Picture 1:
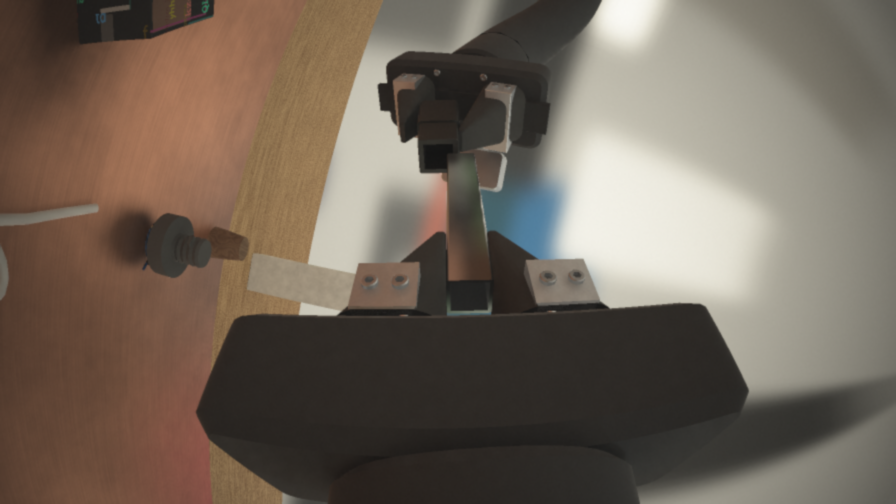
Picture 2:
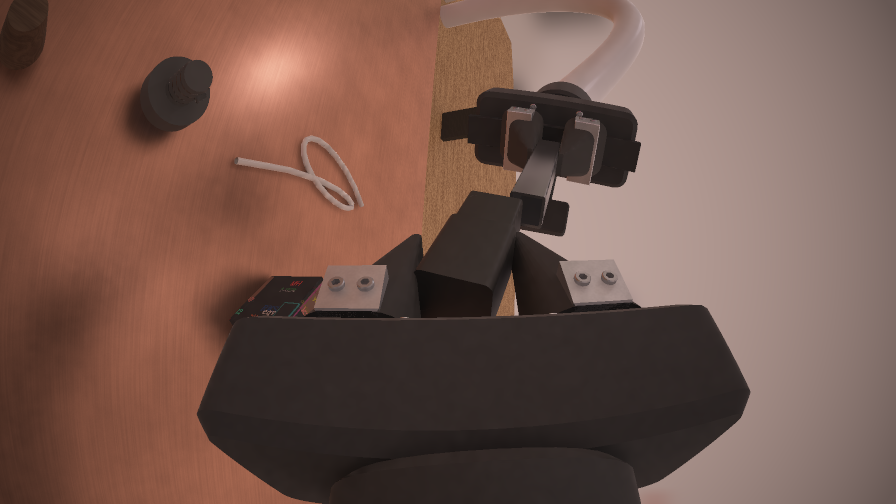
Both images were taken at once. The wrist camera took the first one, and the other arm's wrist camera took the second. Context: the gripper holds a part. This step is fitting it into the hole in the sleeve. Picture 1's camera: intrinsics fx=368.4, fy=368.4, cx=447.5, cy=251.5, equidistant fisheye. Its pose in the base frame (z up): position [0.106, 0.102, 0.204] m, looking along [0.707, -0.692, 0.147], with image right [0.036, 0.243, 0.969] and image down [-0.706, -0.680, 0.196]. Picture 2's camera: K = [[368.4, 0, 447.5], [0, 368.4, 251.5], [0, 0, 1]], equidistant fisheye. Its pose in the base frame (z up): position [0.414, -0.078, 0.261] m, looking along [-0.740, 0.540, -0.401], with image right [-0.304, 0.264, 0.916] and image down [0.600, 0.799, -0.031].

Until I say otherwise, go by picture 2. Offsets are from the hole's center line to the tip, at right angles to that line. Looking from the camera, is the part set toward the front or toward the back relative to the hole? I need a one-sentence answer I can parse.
It is set toward the front.
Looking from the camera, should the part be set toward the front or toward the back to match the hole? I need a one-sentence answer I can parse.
It should be set toward the back.
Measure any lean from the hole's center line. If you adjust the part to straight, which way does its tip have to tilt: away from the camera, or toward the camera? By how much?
Away from the camera, 8.1 degrees
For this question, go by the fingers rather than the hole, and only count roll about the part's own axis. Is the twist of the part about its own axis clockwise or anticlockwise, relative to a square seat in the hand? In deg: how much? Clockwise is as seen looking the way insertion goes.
0.0 degrees
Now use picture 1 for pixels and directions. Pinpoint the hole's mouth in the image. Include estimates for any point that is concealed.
(438, 156)
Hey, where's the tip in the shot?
(460, 165)
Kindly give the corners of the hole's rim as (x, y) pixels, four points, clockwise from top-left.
(423, 144), (453, 143), (453, 168), (424, 169)
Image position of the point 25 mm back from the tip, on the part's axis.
(462, 186)
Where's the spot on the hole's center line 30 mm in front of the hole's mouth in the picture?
(437, 188)
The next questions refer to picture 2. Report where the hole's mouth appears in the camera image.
(494, 216)
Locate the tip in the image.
(525, 210)
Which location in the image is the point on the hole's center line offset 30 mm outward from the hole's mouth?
(510, 184)
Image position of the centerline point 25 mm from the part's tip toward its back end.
(533, 190)
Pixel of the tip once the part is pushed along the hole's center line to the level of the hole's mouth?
(524, 215)
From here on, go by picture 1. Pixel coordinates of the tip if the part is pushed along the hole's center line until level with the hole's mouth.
(460, 161)
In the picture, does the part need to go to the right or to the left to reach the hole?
It needs to go to the left.
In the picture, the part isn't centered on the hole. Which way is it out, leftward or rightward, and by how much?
Rightward, 12 mm
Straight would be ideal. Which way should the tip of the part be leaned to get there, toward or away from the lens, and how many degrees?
Toward the lens, 8.2°
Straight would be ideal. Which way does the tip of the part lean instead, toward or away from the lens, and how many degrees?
Away from the lens, 8.2°
